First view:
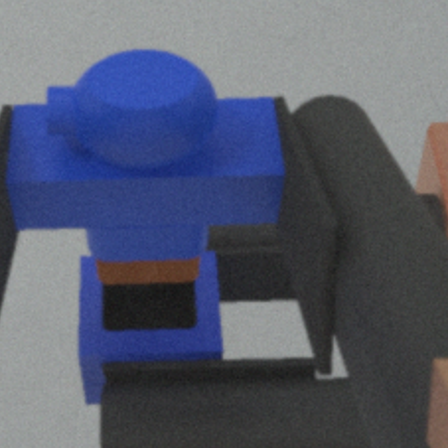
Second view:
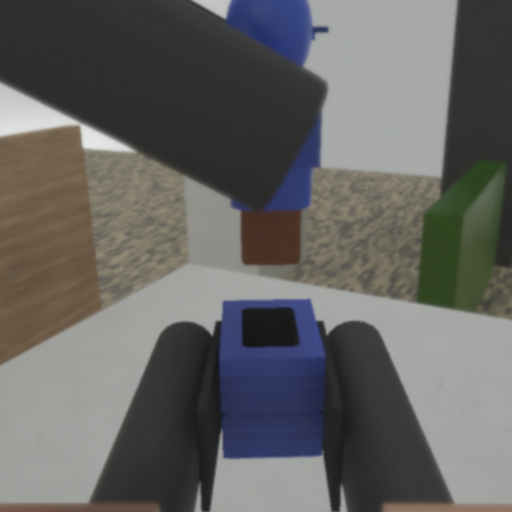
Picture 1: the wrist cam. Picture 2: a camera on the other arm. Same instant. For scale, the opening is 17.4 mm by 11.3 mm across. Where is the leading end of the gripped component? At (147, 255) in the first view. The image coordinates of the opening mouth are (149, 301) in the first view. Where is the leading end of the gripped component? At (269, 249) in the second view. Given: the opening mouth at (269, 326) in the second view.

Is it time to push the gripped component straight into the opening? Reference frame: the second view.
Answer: Yes. It's lined up and straight, so guide it straight in.

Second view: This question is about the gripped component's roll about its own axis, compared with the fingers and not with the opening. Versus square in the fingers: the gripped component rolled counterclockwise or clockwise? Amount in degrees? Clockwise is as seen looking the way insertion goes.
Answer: 0 deg
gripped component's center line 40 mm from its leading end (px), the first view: (143, 107)
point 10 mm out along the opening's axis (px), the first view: (148, 274)
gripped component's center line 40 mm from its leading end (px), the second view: (268, 28)
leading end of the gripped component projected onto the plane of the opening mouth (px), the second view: (269, 326)
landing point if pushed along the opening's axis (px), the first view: (149, 301)
